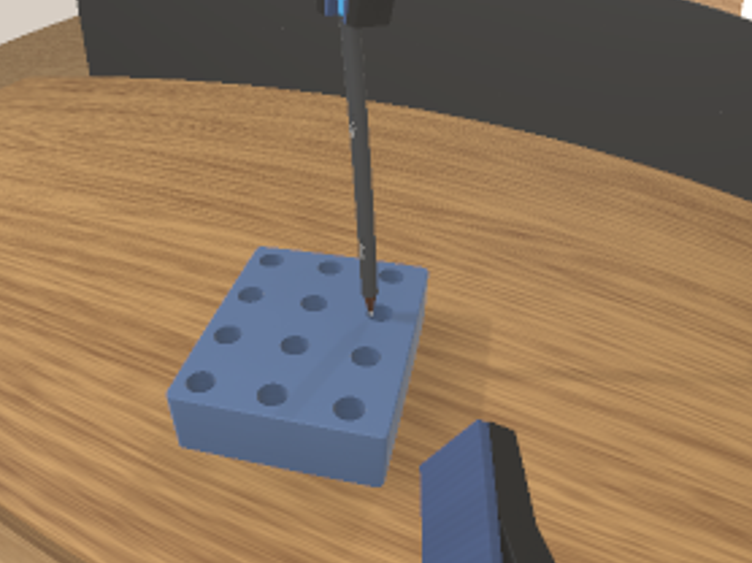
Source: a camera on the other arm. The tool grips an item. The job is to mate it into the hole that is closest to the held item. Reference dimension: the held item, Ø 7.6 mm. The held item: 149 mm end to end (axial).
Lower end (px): (371, 316)
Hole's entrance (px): (379, 313)
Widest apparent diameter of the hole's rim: 28 px
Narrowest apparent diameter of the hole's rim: 17 px
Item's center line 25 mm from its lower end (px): (368, 269)
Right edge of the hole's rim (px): (393, 313)
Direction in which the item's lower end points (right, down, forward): [0.11, 0.76, 0.65]
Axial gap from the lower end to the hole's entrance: 0.0002 m
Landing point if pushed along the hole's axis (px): (371, 317)
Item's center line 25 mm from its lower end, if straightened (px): (372, 271)
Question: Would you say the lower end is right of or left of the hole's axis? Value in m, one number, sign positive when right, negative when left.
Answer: -0.0040
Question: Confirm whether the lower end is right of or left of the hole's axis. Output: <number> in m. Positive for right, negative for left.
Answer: -0.0040
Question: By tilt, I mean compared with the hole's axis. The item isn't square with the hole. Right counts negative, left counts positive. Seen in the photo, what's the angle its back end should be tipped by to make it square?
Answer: -5°
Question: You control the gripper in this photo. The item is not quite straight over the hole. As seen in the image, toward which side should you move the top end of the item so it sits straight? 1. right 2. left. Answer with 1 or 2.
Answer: 1
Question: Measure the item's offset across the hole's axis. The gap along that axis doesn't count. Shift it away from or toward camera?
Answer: Away
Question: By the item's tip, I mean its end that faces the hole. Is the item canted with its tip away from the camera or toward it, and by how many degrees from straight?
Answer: Tip toward the camera, 5°
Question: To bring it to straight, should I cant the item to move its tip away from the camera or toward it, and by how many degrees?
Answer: Tip away from the camera, 5°
